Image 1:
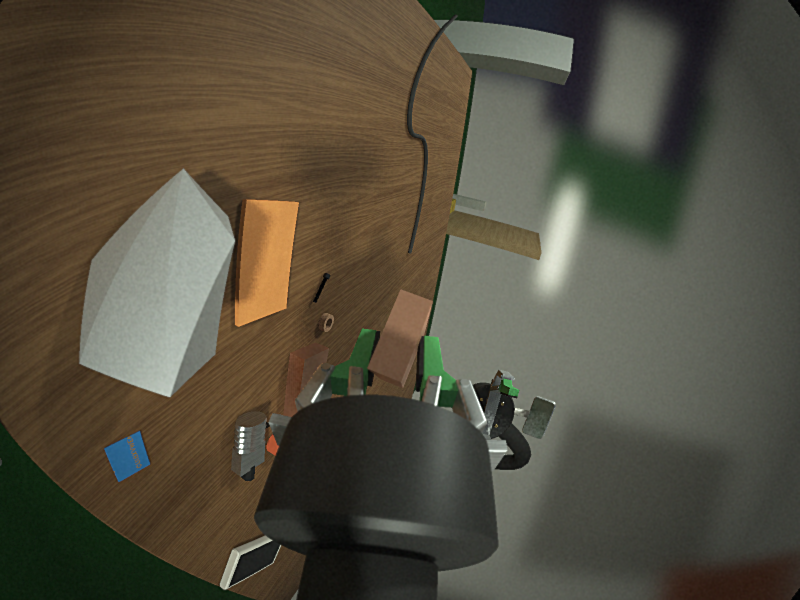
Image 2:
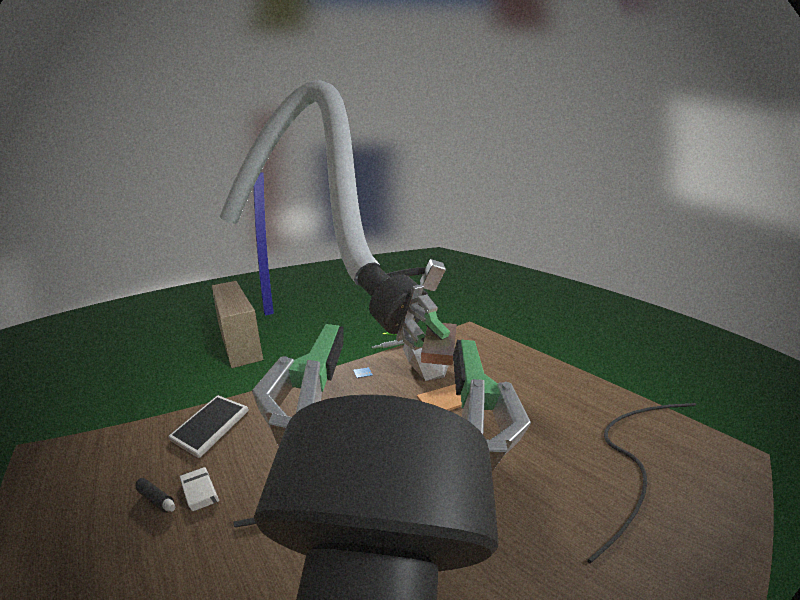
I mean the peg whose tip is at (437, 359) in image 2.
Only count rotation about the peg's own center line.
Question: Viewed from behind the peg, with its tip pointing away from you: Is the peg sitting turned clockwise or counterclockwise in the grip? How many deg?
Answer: 15.4° clockwise
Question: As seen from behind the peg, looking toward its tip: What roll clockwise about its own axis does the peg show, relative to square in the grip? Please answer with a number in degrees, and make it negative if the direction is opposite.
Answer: +15.4
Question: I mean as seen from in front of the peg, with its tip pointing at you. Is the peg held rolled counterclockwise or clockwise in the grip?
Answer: counterclockwise
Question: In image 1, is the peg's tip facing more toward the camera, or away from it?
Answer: away
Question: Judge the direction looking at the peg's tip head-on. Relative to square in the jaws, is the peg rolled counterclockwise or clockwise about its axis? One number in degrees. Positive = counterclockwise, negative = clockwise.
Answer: +15.4
